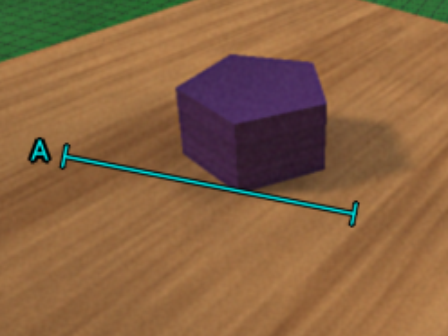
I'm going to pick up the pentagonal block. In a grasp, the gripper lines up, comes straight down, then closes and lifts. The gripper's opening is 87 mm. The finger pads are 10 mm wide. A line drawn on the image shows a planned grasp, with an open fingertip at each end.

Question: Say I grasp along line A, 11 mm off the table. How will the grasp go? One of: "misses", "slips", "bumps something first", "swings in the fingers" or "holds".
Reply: misses
